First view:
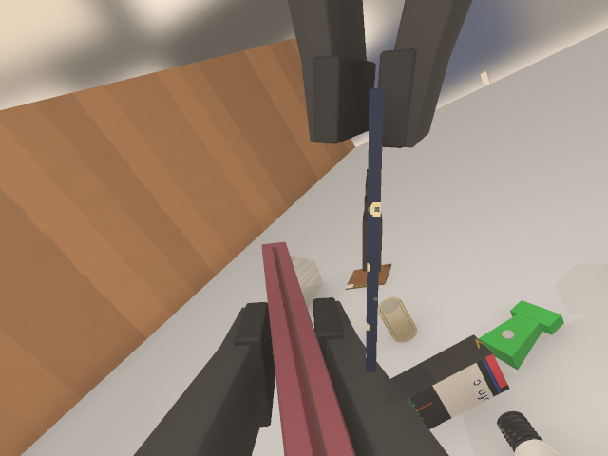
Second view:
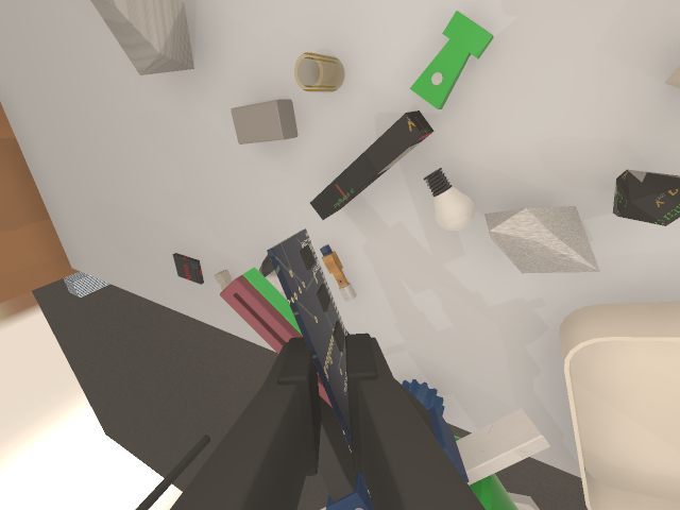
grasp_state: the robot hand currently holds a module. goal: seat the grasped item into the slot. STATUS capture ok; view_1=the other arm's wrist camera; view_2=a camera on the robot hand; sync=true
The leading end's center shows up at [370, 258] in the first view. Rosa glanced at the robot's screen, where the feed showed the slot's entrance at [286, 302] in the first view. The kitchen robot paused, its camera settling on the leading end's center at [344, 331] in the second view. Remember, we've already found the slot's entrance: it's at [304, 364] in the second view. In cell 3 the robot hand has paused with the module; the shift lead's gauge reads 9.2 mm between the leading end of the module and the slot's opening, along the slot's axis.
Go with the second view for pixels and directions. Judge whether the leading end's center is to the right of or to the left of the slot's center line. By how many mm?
11.9 mm right

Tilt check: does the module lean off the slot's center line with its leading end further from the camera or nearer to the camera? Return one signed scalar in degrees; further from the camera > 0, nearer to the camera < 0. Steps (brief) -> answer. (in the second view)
Leading end at [344, 331]
30 mm back along its center line: [337, 376]
If it were straight, that would be at [338, 374]
The difference has a component of 1.9 px further from the camera
At about 3.21 px/mm, that's 1.9 / 3.21 = 0.6 mm
Its rear end leans asin(0.6 / 30) = 1° that way, so its leading end points nearer to the camera
=> -1

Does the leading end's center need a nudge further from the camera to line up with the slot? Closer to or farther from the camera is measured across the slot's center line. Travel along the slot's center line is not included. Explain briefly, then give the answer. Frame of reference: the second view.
The second view: leading end at [344, 331], slot at [304, 364]
The first view: leading end at [370, 258], slot at [286, 302]
Let g be the gap along the axis, d the offset away from the second view's camera, and s the offset to the right in the second view
s ≈ 11.9 mm
In the second view it looks -15.8 mm out along the axis: 0.51 g + 0.86 d - 0.07 s = -15.8
In the first view it looks 9.9 mm out along the axis: 0.83 g - 0.33 d - 0.45 s = 9.9
Solving: g = 9.3 mm, d = -22.9 mm
=> yes

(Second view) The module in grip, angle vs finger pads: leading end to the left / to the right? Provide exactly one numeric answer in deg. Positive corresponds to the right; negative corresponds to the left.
5

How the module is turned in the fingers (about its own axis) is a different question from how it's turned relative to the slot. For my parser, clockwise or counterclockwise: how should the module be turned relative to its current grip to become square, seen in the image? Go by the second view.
clockwise

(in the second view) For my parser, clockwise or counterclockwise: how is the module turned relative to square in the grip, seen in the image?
counterclockwise

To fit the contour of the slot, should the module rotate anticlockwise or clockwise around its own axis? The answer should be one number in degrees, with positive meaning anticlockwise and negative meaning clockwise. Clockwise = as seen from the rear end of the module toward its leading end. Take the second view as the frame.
23
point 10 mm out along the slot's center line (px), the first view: [284, 270]
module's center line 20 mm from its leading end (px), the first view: [371, 191]
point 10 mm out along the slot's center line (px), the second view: [299, 377]
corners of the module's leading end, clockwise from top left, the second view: [303, 235], [307, 233], [381, 419], [377, 420]
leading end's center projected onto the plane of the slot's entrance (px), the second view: [345, 322]
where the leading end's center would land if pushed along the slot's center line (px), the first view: [369, 286]
